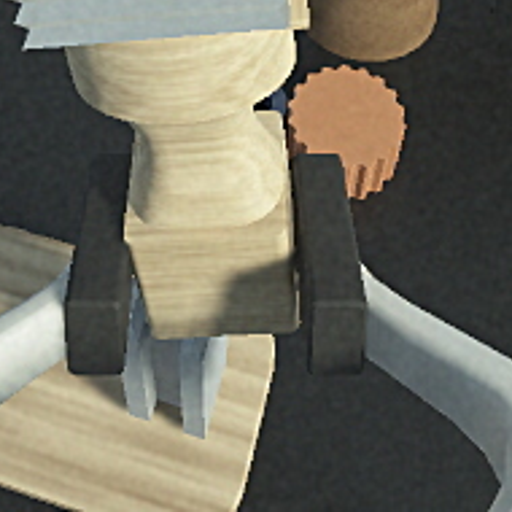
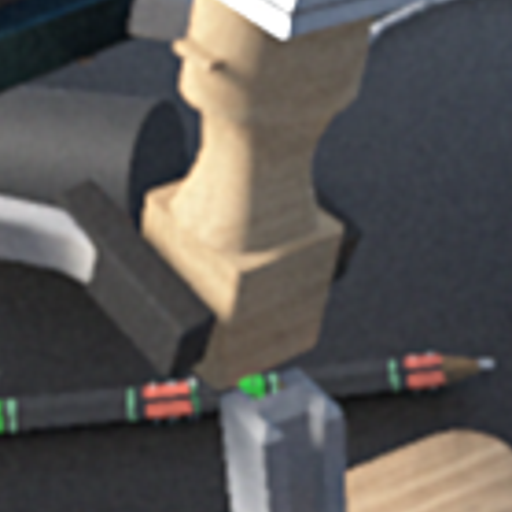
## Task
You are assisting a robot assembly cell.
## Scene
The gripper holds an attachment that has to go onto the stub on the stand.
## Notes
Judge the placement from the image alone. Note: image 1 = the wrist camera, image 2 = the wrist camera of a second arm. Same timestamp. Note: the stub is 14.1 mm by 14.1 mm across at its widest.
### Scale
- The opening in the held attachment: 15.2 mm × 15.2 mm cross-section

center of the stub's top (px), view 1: [172, 297]
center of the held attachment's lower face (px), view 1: [225, 270]
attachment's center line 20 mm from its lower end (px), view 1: [207, 177]
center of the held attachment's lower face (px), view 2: [223, 330]
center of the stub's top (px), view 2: [280, 396]
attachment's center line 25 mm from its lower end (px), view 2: [251, 186]
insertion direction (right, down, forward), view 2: [0.03, 0.89, 0.45]
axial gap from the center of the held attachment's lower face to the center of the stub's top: 15.7 mm
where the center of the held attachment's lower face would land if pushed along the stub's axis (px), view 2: [231, 414]
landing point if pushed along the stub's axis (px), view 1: [225, 313]

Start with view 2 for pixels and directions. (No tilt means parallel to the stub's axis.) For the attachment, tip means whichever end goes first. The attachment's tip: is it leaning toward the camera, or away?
away

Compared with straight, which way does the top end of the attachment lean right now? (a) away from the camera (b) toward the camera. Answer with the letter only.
b

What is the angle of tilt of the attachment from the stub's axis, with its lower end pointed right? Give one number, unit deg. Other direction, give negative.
-13

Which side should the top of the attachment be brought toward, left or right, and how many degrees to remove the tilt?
Left, 13°

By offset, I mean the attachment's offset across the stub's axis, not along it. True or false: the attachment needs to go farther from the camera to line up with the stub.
True

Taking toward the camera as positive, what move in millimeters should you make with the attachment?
-3.5 mm

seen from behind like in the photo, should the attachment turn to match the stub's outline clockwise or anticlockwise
clockwise

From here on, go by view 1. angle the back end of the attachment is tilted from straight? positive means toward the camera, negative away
-12°

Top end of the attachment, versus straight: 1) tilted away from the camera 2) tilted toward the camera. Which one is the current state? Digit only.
1
